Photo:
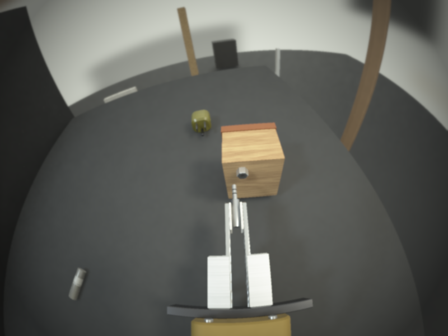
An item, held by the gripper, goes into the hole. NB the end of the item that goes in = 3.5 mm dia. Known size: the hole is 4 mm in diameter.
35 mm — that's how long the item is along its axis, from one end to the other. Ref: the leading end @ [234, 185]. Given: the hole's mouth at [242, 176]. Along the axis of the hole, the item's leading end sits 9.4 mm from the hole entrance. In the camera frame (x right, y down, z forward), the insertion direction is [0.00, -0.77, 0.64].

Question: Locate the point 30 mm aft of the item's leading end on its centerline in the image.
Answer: [236, 220]
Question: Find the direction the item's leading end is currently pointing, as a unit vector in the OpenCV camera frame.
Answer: [-0.03, -0.79, 0.61]
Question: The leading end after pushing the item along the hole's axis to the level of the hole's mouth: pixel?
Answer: [233, 175]
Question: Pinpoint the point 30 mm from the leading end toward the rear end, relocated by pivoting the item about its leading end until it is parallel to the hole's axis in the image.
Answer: [235, 219]
